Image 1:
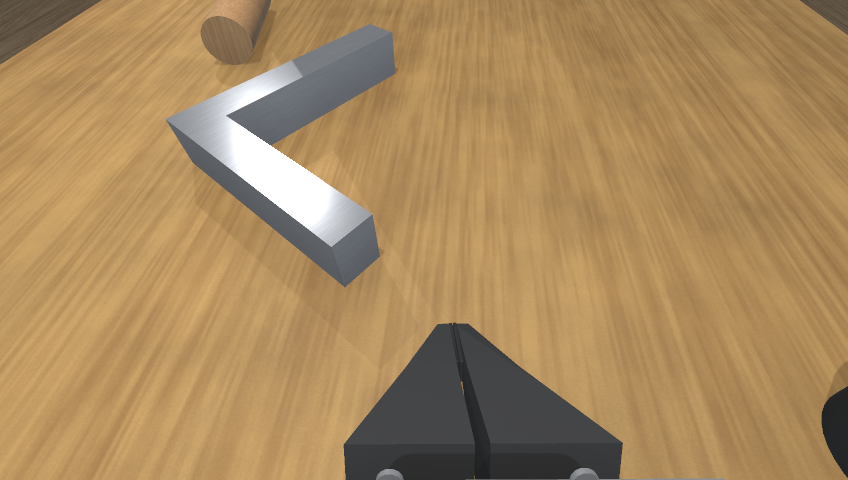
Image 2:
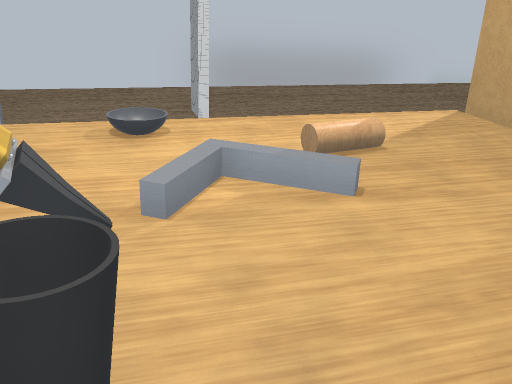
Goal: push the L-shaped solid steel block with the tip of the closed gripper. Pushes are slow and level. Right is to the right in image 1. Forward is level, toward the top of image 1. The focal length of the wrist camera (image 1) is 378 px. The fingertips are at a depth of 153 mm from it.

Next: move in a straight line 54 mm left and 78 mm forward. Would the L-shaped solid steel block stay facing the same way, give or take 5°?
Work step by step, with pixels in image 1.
The push goes from [452, 331] to [345, 195].
In image 1, it goes mostly up.
The center of mass is at [293, 128].
The push's line passes through the center of mass.
Pushing up, through the center of mass, slides it with almost no turn.
Answer: Yes.
